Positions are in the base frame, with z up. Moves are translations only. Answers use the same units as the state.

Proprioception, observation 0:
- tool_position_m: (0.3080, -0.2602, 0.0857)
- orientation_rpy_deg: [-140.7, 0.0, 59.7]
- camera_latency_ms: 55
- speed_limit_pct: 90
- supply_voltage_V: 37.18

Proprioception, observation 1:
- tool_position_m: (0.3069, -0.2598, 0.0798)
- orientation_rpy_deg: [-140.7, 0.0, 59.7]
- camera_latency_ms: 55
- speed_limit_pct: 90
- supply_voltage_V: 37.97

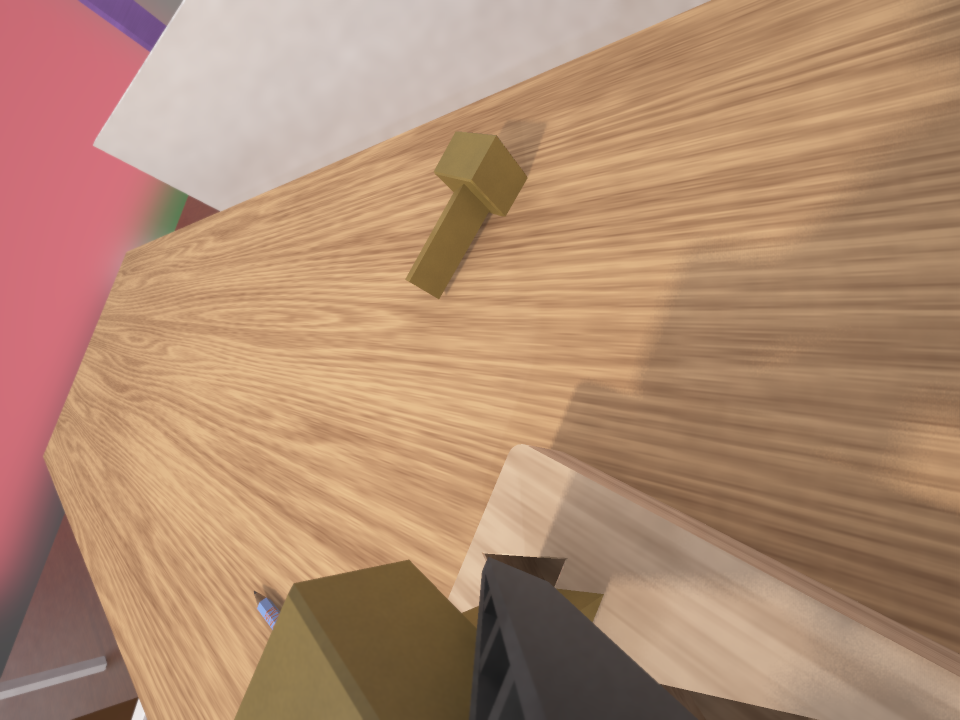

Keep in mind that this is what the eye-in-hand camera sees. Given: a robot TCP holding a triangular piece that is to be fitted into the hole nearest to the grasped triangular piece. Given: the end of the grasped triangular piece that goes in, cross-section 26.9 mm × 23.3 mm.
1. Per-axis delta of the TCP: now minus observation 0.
(-0.0011, 0.0004, -0.0059)
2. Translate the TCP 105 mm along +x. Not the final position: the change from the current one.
(0.1050, 0.0000, 0.0000)
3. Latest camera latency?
55 ms
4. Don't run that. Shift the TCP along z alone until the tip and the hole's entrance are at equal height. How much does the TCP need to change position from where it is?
(0.0000, 0.0000, -0.0002)
